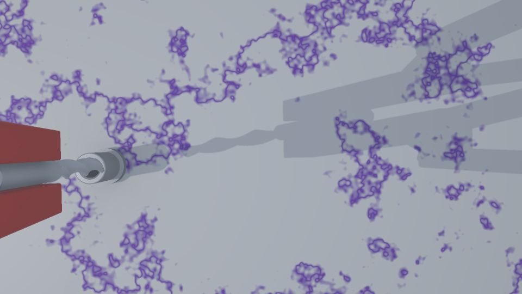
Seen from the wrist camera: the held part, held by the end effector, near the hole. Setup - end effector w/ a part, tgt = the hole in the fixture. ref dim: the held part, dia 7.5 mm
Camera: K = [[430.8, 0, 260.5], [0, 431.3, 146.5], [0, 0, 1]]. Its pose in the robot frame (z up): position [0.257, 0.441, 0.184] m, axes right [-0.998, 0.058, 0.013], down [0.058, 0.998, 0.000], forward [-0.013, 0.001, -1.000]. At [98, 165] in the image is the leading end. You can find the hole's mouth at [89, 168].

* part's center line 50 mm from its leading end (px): [46, 171]
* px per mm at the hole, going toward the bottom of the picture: 2.1
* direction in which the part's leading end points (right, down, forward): [-0.03, 0.00, 1.00]
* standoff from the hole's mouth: 7.8 mm
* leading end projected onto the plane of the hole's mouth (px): [104, 164]
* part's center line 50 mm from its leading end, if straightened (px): [44, 172]
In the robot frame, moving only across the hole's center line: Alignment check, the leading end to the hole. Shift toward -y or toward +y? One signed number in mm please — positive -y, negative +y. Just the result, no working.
-1.3
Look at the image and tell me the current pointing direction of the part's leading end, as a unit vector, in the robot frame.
[0.02, 0.00, -1.00]
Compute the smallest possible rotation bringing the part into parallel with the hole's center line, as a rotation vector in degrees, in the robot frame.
[0, 1, 0]
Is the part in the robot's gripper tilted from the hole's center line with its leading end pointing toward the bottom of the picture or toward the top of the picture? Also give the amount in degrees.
0°
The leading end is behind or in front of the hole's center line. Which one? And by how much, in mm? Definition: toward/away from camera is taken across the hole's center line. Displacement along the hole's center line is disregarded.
in front, 7.1 mm
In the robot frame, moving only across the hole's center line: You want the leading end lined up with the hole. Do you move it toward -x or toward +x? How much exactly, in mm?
+x, 7.0 mm
